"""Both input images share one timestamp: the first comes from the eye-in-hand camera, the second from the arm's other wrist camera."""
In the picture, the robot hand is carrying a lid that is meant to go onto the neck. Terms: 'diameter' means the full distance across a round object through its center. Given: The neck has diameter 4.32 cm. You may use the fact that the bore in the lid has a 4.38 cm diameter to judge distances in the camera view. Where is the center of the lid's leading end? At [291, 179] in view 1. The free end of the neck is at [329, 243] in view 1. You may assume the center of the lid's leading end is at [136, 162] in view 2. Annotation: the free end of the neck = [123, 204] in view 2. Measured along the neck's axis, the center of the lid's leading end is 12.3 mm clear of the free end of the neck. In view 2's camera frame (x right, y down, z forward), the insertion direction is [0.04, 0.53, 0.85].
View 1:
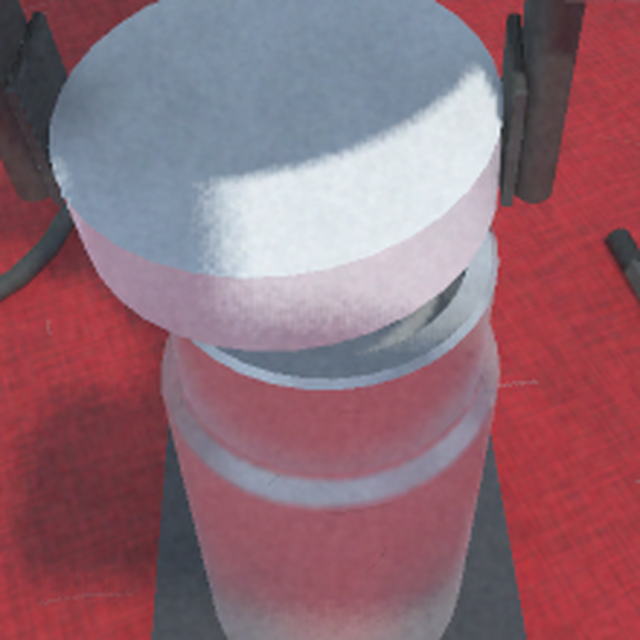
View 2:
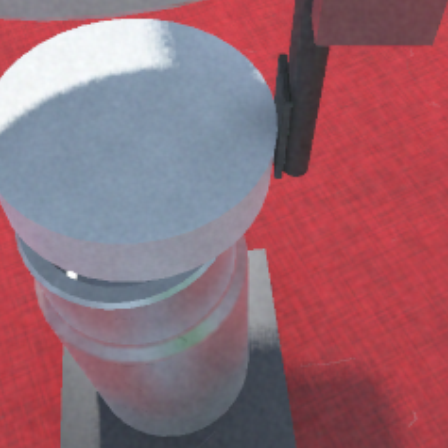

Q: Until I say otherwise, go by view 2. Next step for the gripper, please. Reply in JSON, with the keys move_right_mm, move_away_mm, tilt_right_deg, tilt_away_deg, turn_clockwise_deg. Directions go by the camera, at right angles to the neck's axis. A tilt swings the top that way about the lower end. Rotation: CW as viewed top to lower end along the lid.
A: {"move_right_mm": -4.4, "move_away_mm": 0.0, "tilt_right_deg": -4, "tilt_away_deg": -1, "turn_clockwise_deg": 0}
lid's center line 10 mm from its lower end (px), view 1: [280, 116]
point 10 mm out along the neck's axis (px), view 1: [328, 187]
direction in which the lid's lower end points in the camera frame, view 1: [0.03, 0.65, 0.76]
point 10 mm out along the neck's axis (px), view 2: [114, 175]
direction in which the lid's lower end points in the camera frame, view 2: [-0.02, 0.57, 0.82]
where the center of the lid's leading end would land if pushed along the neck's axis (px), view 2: [145, 198]
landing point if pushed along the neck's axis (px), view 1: [295, 249]
